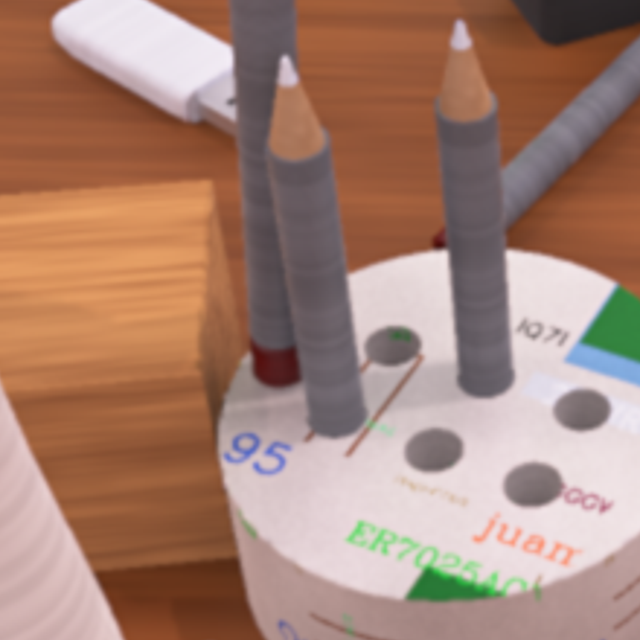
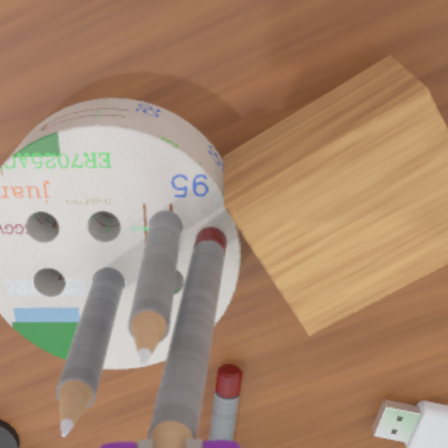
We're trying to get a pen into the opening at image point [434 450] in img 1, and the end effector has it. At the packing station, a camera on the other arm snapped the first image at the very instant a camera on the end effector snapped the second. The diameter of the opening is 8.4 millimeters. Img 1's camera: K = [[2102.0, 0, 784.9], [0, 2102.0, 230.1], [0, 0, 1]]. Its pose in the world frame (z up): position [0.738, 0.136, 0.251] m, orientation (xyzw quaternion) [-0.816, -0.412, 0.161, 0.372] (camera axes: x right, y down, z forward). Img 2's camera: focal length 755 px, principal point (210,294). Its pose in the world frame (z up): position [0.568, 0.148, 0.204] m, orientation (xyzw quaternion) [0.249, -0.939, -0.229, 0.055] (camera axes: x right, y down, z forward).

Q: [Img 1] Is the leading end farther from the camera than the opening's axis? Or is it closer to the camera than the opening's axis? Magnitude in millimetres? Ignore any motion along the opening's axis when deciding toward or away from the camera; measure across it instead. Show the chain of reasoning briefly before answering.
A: Img 1: leading end at (280,372), opening at (434,450)
Img 2: leading end at (211,239), opening at (104,226)
Let g be the gap along the axis, d the offset away from img 1's camera, and s the offset to the right in img 1
s ≈ -19.6 mm
In img 1 it looks 13.7 mm out along the axis: 0.67 g + 0.74 d + 0.04 s = 13.7
In img 2 it looks 26.2 mm across the axis (right is positive): 0.85 d - 0.52 s = 26.2
Solving: g = 0.8 mm, d = 18.8 mm
Final answer: farther, 18.8 mm
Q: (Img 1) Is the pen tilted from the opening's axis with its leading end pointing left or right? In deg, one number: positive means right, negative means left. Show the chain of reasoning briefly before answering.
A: Leading end at (280,372)
50 mm back along its center line: (267,102)
If it were straight, that would be at (234,101)
The difference has a component of 32.5 px right
At about 8.03 px/mm, that's 32.5 / 8.03 = 4.0 mm
Its rear end leans asin(4.0 / 50) = 5° that way, so its leading end points left
Final answer: -5
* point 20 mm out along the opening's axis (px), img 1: (423,349)
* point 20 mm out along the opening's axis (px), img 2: (92,260)
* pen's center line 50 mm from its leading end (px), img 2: (189,349)
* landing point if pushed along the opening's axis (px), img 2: (211,238)
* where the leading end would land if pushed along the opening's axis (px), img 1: (281,376)
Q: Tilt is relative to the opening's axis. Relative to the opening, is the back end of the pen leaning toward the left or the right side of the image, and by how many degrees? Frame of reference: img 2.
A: Toward the left side, 4 degrees
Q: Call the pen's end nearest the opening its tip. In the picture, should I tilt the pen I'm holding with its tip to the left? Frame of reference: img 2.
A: Yes
